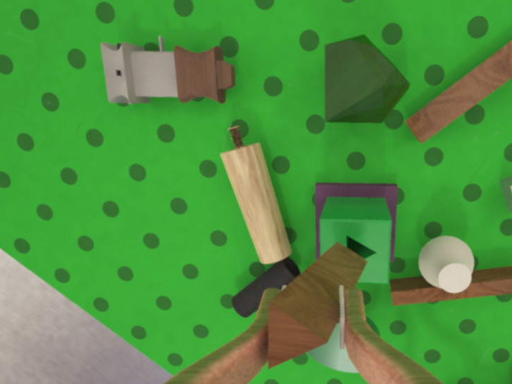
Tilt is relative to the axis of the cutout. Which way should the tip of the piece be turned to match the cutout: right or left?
Left
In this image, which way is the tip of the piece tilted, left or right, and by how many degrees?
Right, 8 degrees
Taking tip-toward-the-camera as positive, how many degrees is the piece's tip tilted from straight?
-11 degrees
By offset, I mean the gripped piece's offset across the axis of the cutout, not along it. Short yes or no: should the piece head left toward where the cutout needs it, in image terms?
No
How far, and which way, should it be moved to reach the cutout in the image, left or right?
5.1 mm right
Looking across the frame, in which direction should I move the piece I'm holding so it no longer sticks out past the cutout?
To the right.
